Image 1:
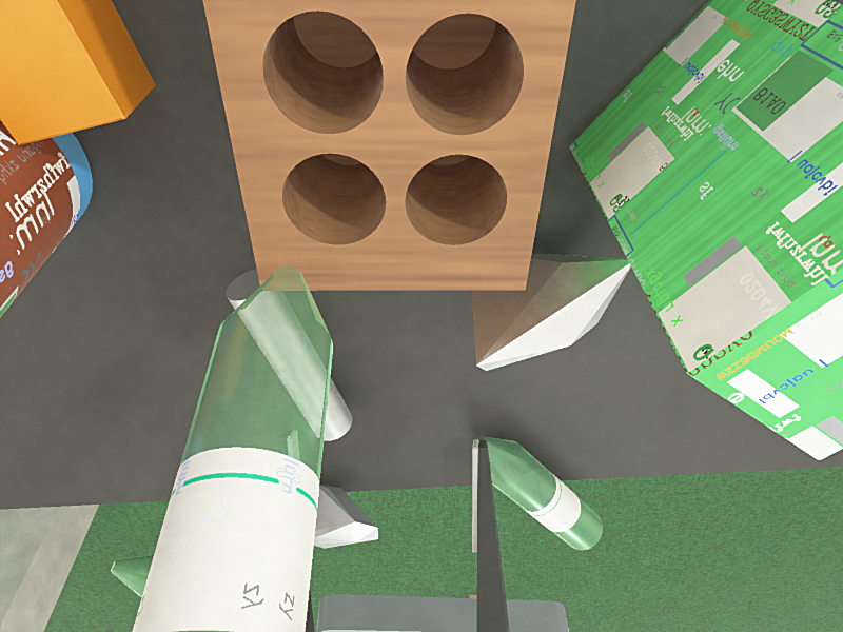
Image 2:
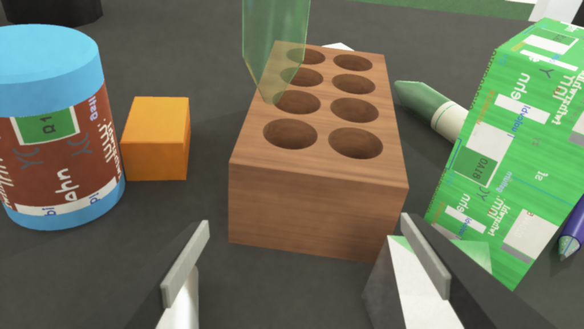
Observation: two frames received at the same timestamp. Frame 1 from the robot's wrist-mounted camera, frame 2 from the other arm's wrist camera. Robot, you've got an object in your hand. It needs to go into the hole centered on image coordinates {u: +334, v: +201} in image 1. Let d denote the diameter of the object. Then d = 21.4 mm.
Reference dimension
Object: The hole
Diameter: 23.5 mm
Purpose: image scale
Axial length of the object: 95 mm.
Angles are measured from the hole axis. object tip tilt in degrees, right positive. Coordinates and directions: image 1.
-2

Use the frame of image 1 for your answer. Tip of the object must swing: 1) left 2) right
2

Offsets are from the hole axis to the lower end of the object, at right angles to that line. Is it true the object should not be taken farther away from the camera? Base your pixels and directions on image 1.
Yes

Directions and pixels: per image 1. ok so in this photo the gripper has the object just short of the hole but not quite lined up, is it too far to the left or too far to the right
too far to the left

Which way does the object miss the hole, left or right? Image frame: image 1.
left

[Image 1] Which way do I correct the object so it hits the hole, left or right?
right

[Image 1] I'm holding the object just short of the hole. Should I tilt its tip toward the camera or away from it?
Away from the camera.

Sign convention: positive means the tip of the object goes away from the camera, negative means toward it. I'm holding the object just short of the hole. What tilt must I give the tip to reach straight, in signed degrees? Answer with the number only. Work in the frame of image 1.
6

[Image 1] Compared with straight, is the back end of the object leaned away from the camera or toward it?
Away from the camera
